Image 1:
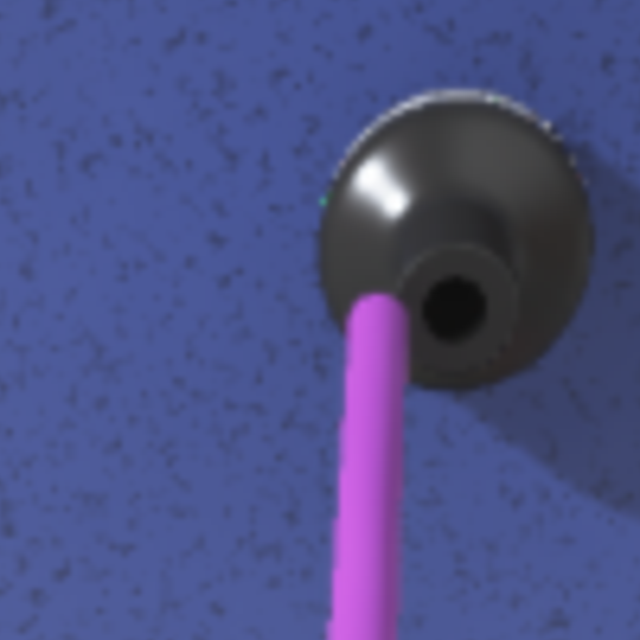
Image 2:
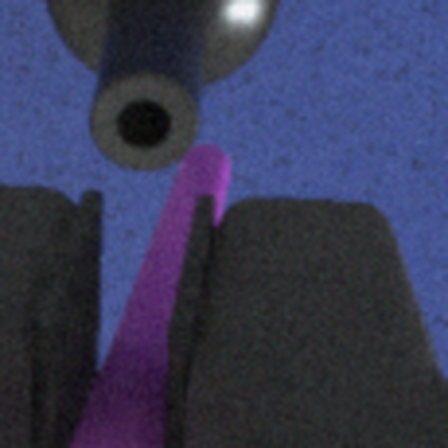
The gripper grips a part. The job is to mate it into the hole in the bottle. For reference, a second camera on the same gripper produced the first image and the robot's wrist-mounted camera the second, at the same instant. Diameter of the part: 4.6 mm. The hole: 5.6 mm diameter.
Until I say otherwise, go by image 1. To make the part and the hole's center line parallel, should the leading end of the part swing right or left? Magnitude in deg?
Right, 1°
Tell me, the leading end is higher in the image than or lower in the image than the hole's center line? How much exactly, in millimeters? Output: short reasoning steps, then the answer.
Leading end at [378, 321], hole at [455, 310]
Gap along the axis ≈ 8.7 mm
Pushed straight in, it lands at [381, 304]
Its miss has a component of 4.7 px up in the image
Scale that way ≈ 12.22 px/mm
Offset = 4.7 / 12.22 = 0.4 mm
So: Higher, 0.4 mm
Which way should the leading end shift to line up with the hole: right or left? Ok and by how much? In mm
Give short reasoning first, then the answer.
Leading end at [378, 321], hole at [455, 310]
Gap along the axis ≈ 8.7 mm
Pushed straight in, it lands at [381, 304]
Its miss has a component of 74.0 px left
Scale that way ≈ 11.69 px/mm
Offset = 74.0 / 11.69 = 6.3 mm
So: Right, 6.3 mm
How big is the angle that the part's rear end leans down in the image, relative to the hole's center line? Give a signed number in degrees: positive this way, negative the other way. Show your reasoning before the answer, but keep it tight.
Leading end at [378, 321]
30 mm back along its center line: [369, 520]
If it were straight, that would be at [365, 390]
The difference has a component of 134.1 px down in the image
At about 14.16 px/mm, that's 134.1 / 14.16 = 9.5 mm
Its rear end leans asin(9.5 / 30) = 18° that way, so its leading end points up in the image
So: +18
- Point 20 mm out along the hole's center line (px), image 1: [455, 351]
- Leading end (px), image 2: [205, 168]
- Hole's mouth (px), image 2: [143, 124]
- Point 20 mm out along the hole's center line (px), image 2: [130, 220]
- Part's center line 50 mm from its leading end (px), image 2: [174, 273]
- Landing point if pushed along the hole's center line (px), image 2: [208, 128]
